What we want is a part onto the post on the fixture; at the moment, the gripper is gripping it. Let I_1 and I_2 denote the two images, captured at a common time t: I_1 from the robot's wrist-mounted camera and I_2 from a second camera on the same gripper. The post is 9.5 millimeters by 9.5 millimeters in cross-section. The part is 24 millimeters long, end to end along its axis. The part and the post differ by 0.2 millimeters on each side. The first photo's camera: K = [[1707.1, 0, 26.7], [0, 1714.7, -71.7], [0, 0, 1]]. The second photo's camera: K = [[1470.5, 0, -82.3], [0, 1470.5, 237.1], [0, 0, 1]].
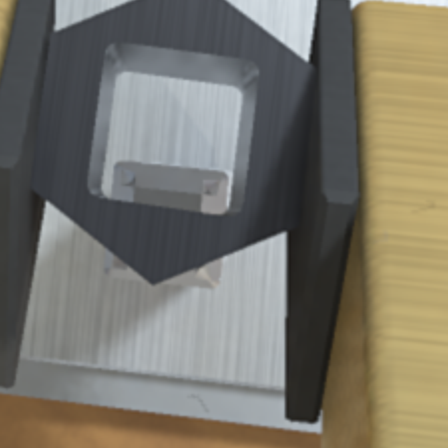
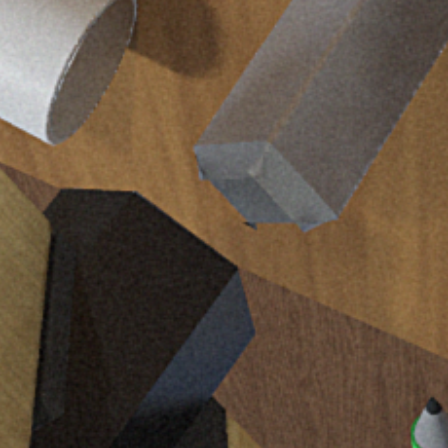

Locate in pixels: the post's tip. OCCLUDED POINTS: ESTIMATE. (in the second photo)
x=251, y=201

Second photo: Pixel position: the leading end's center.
x=160, y=257

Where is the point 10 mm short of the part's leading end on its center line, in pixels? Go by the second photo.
x=90, y=350

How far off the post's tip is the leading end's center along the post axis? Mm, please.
6.1 mm

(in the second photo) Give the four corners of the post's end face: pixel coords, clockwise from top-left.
x=190, y=171, x=254, y=168, x=314, y=232, x=248, y=231

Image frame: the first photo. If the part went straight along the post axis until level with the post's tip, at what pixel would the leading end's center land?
x=175, y=143

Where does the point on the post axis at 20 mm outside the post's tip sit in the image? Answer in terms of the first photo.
x=151, y=234

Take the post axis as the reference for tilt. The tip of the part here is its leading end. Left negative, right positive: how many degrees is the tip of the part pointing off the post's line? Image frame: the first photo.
-3°

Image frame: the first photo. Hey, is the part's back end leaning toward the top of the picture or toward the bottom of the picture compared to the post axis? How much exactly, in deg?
up, 1°

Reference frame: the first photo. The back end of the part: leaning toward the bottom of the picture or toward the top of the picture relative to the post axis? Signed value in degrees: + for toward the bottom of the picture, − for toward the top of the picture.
-1

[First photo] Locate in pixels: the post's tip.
x=165, y=224

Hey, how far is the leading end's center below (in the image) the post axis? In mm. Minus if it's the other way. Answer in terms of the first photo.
-6.5

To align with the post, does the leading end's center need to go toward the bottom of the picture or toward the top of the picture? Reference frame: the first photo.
down

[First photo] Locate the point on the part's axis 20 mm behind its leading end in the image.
x=173, y=131

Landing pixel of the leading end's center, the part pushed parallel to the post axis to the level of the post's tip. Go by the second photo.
x=197, y=200

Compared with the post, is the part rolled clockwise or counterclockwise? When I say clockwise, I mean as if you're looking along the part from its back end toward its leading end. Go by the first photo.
clockwise

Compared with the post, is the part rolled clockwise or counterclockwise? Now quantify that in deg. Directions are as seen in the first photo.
clockwise, 2°

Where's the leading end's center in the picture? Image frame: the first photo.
x=172, y=142

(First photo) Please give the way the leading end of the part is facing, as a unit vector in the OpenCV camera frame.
[0.08, 0.16, 0.98]

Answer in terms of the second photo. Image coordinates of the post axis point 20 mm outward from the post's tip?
x=119, y=404

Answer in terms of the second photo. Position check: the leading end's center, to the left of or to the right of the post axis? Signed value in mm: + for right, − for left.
-3.6

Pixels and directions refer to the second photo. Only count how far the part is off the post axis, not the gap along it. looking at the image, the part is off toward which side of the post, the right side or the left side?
the left side
